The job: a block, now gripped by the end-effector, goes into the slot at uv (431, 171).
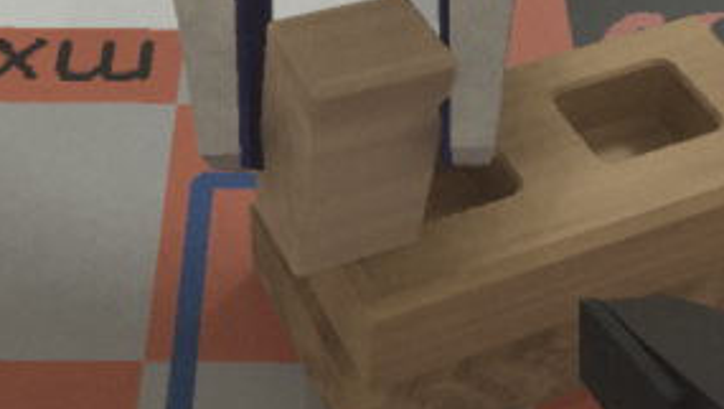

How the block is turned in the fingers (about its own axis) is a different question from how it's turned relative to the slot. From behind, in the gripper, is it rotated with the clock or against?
against
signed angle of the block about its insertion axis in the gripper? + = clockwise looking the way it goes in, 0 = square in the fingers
-30.3°
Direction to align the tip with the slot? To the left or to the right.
right
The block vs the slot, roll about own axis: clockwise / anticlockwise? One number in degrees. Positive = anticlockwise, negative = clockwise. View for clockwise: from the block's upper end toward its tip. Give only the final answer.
2.3
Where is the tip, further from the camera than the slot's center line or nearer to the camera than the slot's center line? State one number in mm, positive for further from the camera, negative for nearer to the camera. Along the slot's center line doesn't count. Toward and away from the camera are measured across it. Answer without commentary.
-9.7
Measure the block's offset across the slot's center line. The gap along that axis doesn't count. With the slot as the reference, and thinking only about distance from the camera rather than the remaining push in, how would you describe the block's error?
Closer to the camera than the target
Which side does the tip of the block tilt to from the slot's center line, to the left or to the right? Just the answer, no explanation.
left
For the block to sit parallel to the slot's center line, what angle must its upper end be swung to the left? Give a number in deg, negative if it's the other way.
5.4
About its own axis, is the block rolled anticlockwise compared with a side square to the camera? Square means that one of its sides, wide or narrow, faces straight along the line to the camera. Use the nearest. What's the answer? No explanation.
yes
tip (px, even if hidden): (335, 225)
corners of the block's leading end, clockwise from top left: (261, 209), (369, 180), (409, 241), (298, 275)
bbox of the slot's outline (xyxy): [342, 116, 523, 231]
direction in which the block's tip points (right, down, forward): [-0.10, 0.61, 0.79]
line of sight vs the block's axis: 42.8°
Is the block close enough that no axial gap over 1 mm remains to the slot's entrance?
yes
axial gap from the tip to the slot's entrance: 0.9 mm
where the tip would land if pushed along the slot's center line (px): (335, 231)
